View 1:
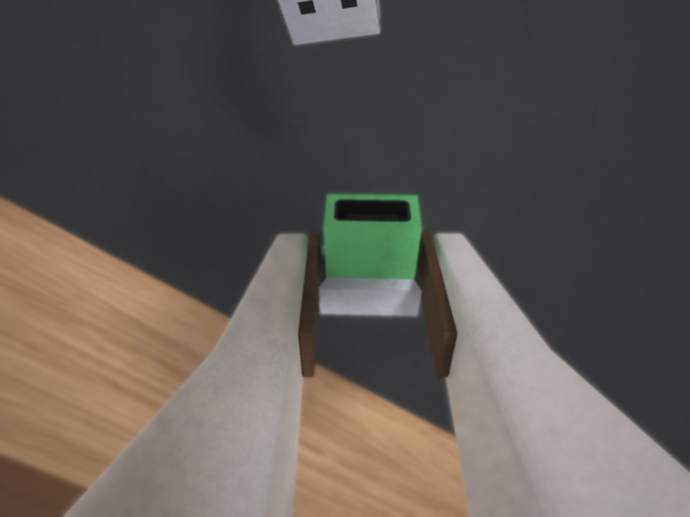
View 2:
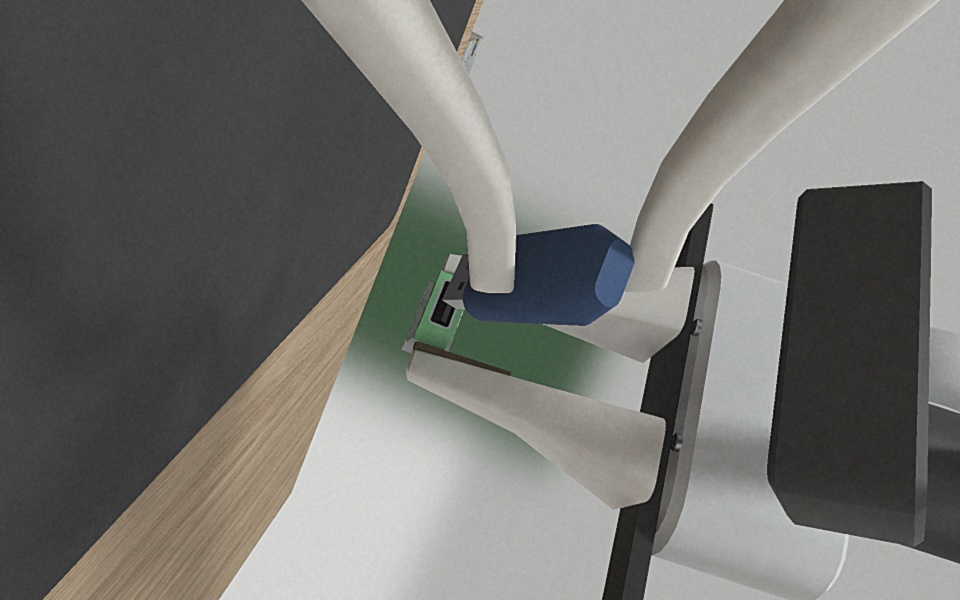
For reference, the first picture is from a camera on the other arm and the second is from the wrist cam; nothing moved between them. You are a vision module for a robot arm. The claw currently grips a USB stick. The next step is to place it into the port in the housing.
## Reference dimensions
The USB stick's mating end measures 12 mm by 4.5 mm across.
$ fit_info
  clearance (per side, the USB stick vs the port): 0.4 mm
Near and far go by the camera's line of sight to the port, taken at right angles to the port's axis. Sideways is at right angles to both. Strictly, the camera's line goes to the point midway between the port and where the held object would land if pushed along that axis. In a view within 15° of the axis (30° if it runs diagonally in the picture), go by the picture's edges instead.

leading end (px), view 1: [336, 28]
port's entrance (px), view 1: [372, 210]
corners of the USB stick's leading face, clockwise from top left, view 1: [294, 22], [380, 9], [380, 34], [293, 46]
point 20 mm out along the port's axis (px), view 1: [376, 106]
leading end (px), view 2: [459, 281]
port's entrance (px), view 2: [446, 303]
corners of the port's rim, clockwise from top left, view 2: [445, 280], [463, 287], [447, 328], [429, 320]
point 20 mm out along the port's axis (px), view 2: [462, 277]
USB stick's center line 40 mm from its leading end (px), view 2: [579, 275]
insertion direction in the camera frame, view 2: [-0.24, 0.32, 0.92]
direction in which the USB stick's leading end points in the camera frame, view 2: [-0.55, 0.00, 0.83]
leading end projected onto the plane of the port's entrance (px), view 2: [436, 321]
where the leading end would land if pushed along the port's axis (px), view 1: [340, 206]
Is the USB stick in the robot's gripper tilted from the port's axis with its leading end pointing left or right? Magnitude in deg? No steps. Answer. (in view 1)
right, 9°
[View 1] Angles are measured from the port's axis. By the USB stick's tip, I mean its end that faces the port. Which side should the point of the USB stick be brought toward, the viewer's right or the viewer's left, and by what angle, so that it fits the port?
The viewer's left, 9°
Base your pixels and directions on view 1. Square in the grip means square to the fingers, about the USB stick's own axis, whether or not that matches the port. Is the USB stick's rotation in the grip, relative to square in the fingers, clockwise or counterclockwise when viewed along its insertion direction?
Clockwise
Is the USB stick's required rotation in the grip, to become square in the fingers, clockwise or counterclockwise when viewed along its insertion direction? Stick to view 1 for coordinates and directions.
Counterclockwise
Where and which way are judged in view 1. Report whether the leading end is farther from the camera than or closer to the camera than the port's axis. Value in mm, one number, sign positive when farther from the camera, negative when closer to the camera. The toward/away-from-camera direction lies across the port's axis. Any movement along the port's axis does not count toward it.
1.0
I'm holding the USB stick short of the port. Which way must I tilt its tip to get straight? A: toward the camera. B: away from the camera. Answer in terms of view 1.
A
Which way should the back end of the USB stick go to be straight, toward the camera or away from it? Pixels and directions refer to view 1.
Away from the camera, by 25°.
